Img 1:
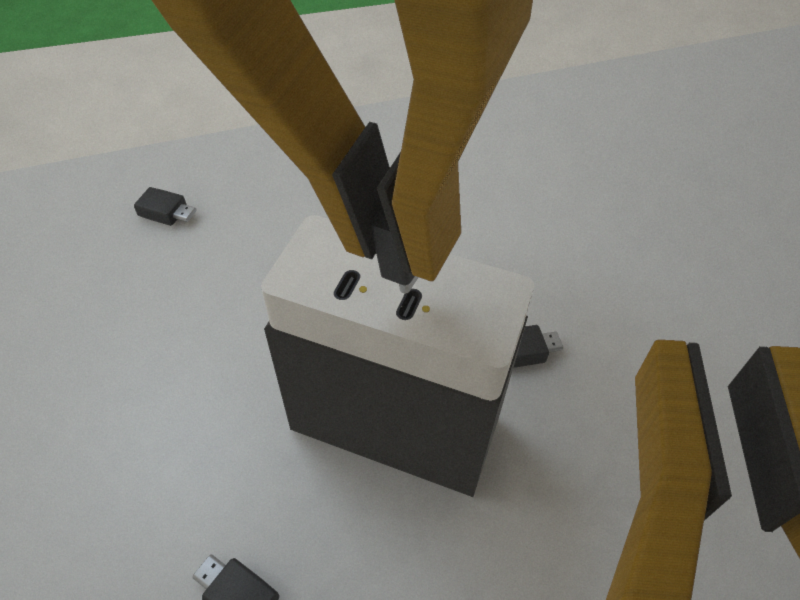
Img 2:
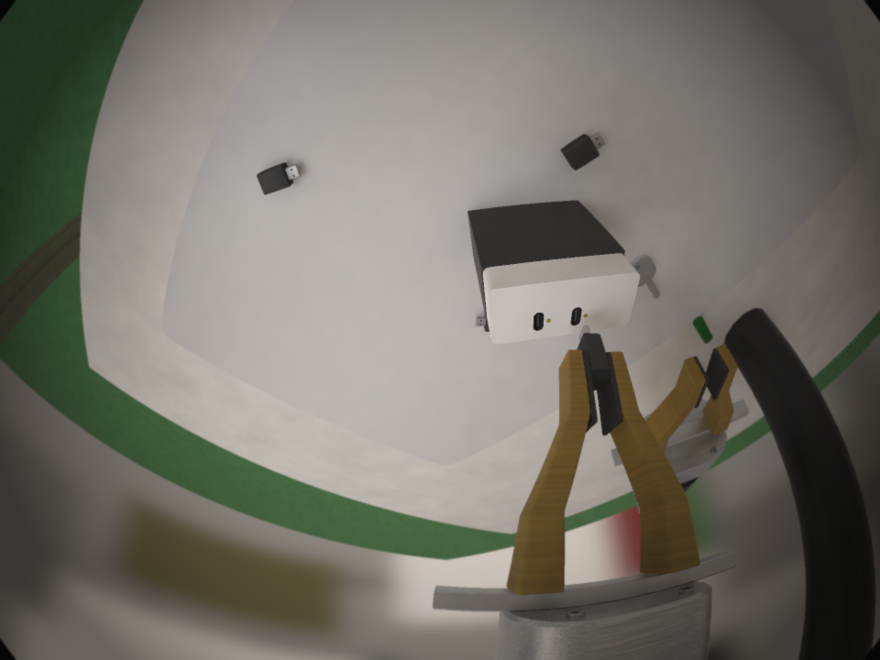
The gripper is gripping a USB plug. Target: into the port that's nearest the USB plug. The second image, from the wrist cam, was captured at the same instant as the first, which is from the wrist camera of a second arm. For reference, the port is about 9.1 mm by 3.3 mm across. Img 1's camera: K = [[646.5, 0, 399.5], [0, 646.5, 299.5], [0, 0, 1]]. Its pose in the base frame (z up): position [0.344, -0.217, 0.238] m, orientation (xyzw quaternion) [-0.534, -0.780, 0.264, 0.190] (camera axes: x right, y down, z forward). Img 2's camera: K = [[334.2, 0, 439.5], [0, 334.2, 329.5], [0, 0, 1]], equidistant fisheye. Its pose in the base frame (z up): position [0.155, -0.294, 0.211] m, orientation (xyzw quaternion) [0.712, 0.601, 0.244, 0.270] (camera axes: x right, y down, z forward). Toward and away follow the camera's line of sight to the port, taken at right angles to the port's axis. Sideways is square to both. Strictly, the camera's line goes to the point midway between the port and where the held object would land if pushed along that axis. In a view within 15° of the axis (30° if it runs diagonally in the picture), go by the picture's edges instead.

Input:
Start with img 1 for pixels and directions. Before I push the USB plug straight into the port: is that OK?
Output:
Not yet. Tilt the USB plug's rear end 7° right, pivoting on its tip. Roll it 8° counterclockwise, as seen from its rear end. Then push it straight in.

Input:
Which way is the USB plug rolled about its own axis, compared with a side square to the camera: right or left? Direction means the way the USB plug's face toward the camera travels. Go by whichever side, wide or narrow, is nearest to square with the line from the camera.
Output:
Left
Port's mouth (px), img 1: (409, 304)
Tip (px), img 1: (411, 281)
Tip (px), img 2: (583, 331)
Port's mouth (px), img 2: (576, 316)
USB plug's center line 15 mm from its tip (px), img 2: (591, 360)
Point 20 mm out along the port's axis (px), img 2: (591, 350)
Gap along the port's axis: 9.3 mm
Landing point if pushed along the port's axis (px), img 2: (576, 316)
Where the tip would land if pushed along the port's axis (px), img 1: (410, 304)
